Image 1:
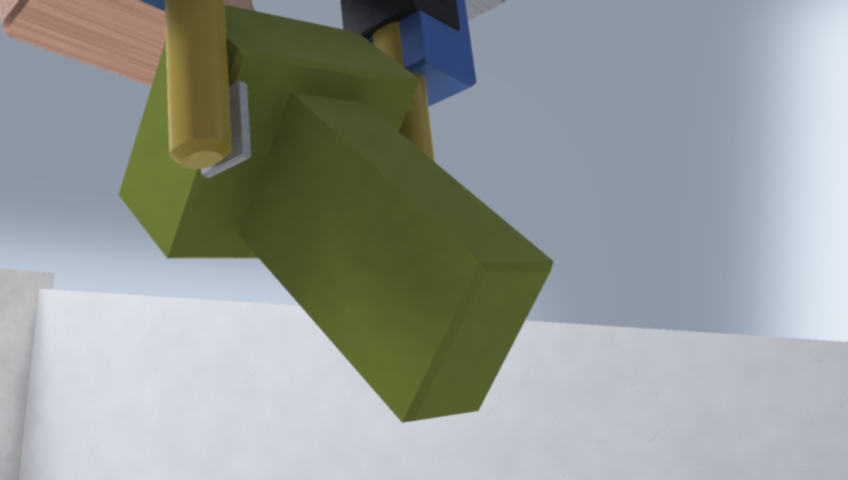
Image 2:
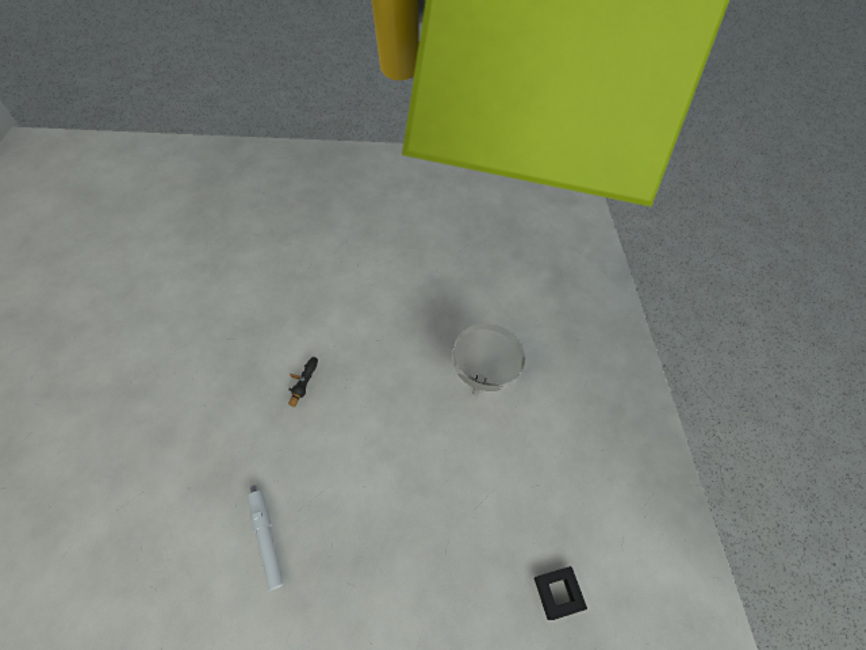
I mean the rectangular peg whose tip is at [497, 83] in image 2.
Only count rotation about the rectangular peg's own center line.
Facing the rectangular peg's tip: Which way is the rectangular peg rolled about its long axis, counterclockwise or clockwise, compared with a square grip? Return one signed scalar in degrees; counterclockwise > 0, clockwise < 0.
+11.0
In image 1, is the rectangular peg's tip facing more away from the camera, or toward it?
Toward
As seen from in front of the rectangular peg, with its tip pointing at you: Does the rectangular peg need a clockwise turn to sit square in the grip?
Yes
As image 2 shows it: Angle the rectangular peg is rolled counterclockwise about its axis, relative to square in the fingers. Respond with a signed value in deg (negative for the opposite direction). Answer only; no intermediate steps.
-11.0
